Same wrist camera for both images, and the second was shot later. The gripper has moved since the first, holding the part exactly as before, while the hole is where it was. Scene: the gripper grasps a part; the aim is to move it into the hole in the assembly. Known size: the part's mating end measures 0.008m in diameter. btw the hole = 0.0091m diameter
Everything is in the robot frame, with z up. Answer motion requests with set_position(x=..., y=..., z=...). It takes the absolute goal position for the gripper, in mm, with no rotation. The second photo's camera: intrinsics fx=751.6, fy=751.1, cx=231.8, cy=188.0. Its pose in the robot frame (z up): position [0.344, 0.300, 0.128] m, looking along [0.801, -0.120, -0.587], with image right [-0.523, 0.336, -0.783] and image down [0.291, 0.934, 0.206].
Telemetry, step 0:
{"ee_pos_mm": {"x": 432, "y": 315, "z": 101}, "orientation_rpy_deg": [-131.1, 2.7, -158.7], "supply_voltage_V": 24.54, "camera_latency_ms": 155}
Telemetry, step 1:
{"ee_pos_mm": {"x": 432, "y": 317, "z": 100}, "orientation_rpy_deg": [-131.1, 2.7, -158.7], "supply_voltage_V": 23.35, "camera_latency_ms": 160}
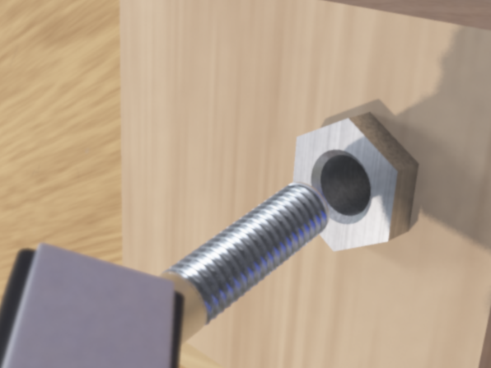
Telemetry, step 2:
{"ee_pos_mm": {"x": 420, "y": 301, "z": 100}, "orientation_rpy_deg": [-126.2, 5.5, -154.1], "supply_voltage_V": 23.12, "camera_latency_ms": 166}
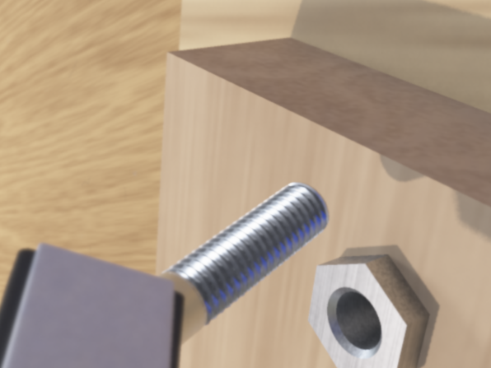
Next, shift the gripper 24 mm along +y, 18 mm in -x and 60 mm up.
set_position(x=402, y=325, z=160)
